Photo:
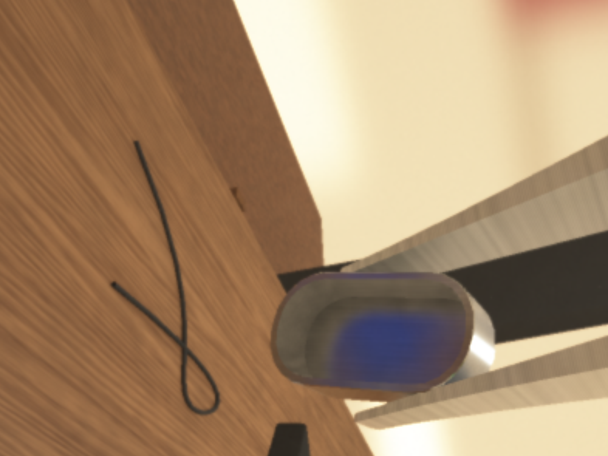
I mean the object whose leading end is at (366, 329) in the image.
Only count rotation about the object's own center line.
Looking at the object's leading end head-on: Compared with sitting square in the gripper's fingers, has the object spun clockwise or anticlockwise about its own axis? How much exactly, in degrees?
clockwise, 18.2°
